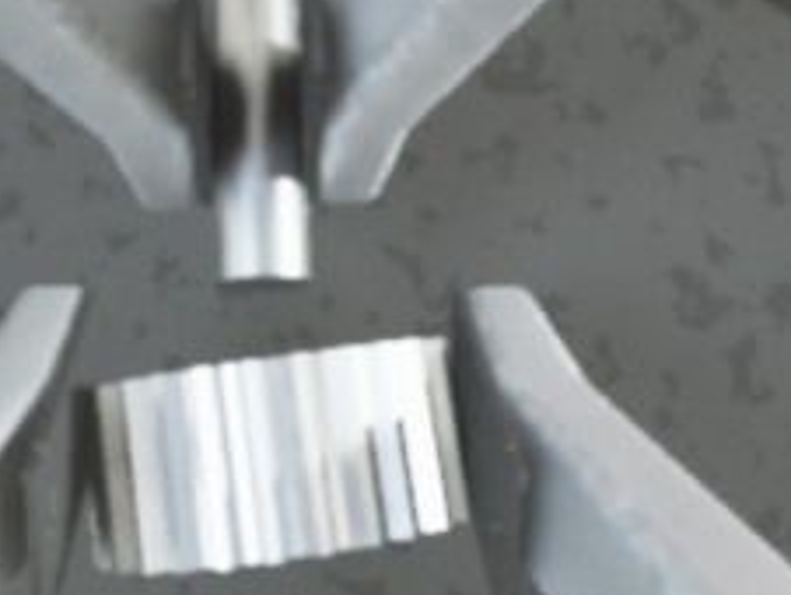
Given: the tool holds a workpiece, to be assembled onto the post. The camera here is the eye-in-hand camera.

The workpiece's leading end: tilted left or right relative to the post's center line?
left
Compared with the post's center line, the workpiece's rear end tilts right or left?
right
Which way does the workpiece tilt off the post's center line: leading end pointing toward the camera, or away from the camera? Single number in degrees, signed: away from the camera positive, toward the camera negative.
-5
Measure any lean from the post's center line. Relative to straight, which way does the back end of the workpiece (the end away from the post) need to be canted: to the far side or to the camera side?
Camera side
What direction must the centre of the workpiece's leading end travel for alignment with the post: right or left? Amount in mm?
0 mm
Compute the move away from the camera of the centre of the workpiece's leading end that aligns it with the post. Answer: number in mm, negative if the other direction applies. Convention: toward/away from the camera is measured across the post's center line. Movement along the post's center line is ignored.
1
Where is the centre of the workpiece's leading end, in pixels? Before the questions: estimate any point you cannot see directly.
(266, 366)
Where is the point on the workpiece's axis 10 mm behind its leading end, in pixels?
(278, 453)
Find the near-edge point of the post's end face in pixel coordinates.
(262, 274)
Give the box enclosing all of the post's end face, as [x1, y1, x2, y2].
[215, 274, 310, 292]
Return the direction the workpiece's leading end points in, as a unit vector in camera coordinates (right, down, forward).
[-0.14, -0.97, 0.21]
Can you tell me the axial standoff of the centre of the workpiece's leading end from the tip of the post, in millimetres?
10
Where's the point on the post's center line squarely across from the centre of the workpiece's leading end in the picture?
(266, 367)
